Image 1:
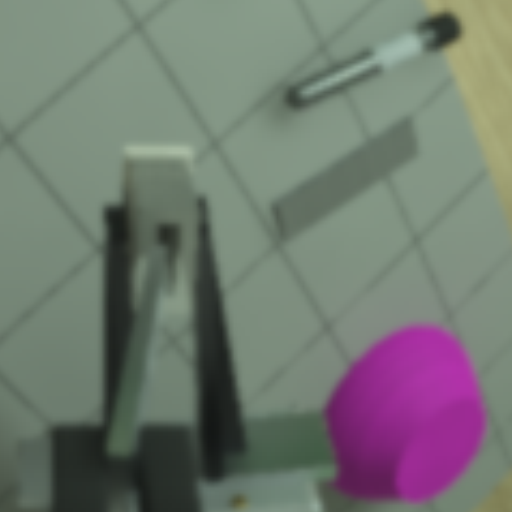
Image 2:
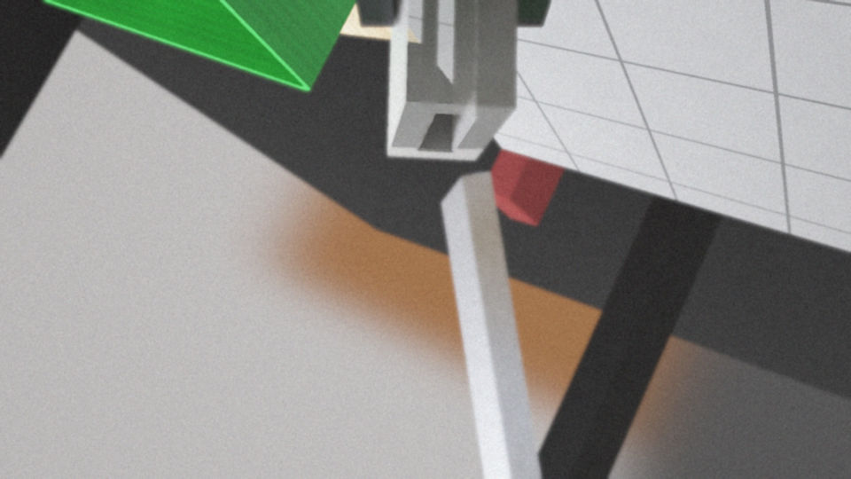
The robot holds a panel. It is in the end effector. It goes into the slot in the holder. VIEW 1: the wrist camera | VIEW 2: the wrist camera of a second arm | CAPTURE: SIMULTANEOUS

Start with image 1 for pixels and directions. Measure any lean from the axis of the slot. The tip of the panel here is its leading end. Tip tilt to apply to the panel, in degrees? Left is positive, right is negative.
+9.9°

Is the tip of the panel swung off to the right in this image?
Yes.

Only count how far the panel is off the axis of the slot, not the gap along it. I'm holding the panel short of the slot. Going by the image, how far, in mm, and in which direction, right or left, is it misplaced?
3 mm, left
